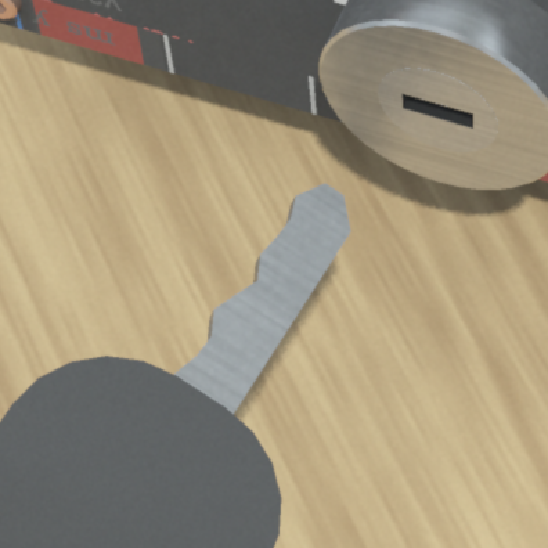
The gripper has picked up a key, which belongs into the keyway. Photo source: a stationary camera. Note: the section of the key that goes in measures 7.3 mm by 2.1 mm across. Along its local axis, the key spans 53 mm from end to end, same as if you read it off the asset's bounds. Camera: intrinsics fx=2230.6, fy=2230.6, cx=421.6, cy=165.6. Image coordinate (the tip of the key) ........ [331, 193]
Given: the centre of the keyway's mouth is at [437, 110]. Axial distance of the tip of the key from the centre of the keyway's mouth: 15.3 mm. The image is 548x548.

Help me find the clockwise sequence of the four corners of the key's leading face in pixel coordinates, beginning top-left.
[325, 183], [343, 195], [338, 203], [319, 191]
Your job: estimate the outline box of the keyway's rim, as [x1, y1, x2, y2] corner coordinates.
[402, 93, 473, 128]
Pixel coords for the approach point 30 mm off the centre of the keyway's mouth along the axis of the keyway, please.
[331, 346]
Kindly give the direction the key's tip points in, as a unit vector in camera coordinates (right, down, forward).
[0.46, -0.73, 0.51]
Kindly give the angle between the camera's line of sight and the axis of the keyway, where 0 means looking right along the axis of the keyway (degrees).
56 deg
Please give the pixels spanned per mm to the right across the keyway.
9.6
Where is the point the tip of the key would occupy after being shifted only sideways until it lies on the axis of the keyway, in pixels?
[385, 226]
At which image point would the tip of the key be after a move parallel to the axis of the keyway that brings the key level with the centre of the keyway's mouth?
[386, 77]
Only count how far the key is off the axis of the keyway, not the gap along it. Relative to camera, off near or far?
Near
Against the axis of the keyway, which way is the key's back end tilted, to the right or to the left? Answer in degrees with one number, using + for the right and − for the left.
-7
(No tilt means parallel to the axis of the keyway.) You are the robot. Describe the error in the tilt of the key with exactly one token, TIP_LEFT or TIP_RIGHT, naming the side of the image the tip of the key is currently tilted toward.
TIP_RIGHT
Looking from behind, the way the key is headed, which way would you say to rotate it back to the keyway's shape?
Counterclockwise.
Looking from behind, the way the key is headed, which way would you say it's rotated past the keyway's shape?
Clockwise.
